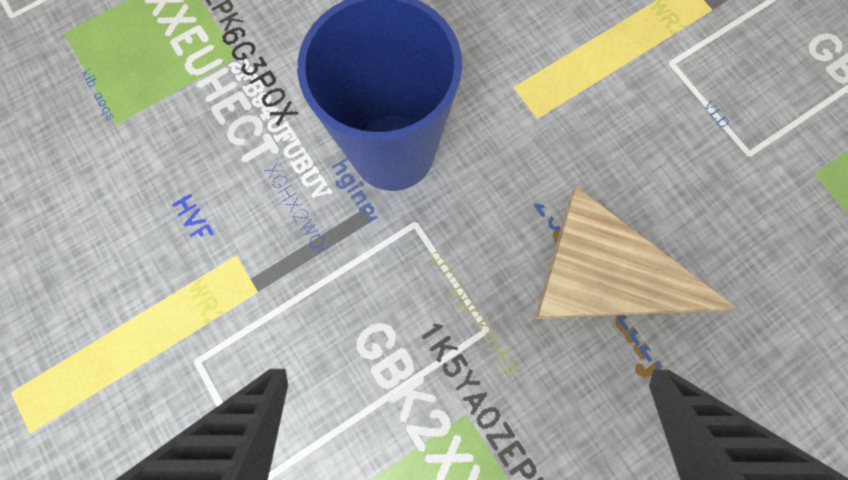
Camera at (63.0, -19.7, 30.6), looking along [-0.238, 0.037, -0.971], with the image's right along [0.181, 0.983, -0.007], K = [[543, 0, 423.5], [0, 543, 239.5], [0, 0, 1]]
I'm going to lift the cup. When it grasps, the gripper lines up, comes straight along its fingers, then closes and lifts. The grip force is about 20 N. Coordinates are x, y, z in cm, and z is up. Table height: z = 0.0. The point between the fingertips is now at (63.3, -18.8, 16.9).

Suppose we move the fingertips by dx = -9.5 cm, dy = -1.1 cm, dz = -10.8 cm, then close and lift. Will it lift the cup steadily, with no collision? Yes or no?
No

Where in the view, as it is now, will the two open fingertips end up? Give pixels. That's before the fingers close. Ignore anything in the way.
(296, 179) and (482, 179)

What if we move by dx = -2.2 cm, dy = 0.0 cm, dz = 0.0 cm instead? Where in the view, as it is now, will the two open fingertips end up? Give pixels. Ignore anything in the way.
(276, 290) and (627, 291)

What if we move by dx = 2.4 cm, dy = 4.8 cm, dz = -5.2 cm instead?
(480, 423) and (750, 424)
